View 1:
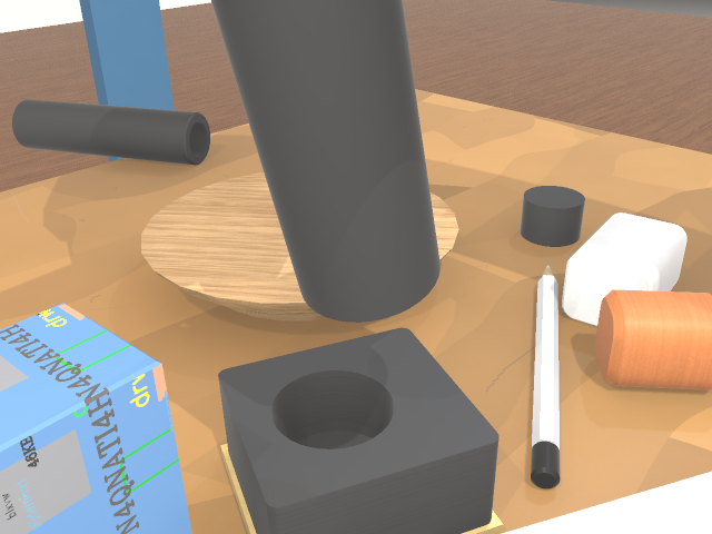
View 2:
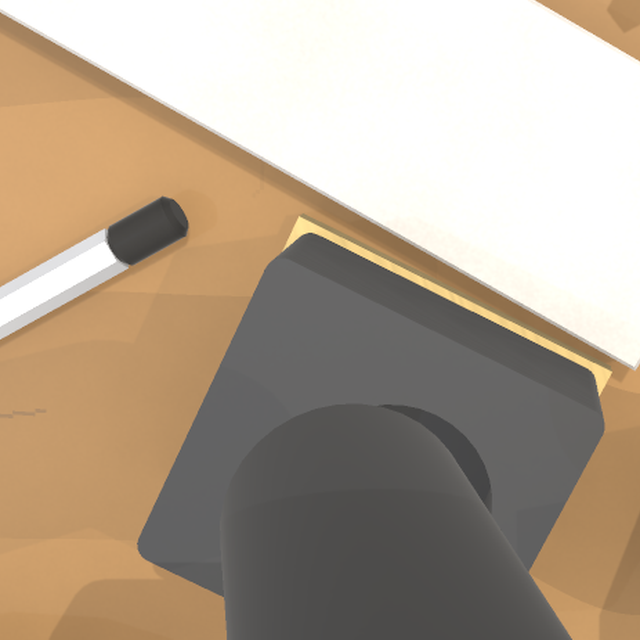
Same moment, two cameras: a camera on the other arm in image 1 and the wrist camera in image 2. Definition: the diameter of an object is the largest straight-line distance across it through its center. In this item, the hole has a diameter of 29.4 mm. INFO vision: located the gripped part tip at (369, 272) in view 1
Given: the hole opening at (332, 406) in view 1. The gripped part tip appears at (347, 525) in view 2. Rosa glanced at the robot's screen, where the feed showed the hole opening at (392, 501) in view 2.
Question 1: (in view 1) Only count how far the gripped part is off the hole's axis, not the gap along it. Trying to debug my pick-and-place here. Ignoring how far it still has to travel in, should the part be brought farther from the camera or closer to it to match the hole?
Farther

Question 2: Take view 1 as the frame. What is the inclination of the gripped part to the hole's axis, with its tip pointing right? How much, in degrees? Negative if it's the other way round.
10

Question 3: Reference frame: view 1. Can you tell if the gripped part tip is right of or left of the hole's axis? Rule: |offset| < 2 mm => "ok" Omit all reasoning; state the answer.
right

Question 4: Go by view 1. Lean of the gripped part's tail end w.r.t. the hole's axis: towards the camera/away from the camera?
towards

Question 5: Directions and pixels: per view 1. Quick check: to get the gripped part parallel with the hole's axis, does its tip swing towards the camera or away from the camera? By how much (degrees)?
towards, 11°
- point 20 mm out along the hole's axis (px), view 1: (329, 336)
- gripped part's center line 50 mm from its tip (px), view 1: (316, 38)
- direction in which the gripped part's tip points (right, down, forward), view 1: [0.18, 0.77, 0.62]
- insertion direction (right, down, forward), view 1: [0.02, 0.88, 0.47]
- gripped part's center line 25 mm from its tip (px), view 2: (377, 614)
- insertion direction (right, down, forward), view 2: [0.04, -0.20, 0.98]
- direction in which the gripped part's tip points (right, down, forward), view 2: [-0.21, -0.19, 0.96]
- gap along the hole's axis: 39.9 mm
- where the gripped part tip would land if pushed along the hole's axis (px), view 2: (383, 427)
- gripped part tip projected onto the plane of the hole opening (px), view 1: (371, 424)

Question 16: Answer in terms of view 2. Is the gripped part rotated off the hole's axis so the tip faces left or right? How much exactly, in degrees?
left, 14°
